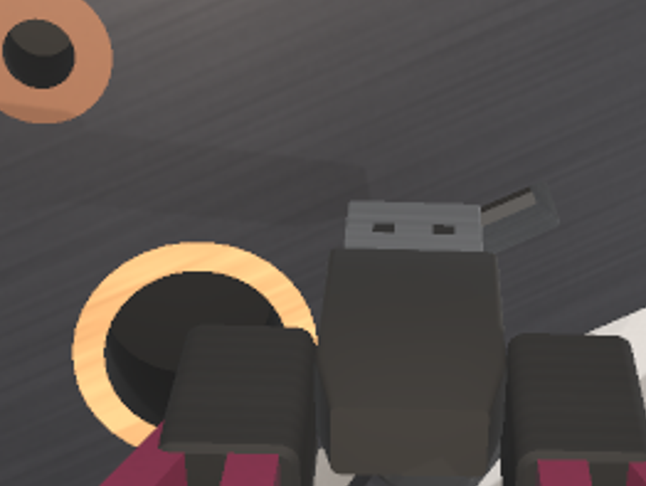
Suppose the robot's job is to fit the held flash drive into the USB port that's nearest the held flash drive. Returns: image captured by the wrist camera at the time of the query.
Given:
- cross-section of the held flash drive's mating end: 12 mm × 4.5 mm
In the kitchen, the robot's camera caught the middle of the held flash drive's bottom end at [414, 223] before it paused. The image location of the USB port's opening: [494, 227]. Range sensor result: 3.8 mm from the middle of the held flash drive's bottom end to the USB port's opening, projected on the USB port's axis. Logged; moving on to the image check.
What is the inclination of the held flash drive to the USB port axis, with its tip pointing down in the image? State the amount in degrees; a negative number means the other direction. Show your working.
Tip at [414, 223]
30 mm back along its center line: [410, 399]
If it were straight, that would be at [496, 366]
The difference has a component of 27.8 px down in the image
At about 11.93 px/mm, that's 27.8 / 11.93 = 2.3 mm
Its back end leans asin(2.3 / 30) = 4° that way, so its tip points up in the image
Final answer: -4
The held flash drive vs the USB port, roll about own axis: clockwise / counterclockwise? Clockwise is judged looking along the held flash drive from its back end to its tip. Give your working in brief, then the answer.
Across its tip, its midline runs from [348, 221] to [479, 225]
Matched to the USB port, that would run from [353, 243] to [475, 204]
So it's rolled about 21° clockwise
Final answer: Clockwise
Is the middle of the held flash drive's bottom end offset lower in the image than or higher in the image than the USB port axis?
Higher
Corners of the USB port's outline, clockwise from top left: [425, 230], [545, 178], [561, 225], [443, 275]
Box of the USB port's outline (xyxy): [425, 178, 561, 275]
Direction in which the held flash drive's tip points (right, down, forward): [-0.04, -0.57, 0.82]
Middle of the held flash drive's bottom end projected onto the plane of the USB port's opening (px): [406, 209]
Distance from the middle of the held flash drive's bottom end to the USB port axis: 9.0 mm
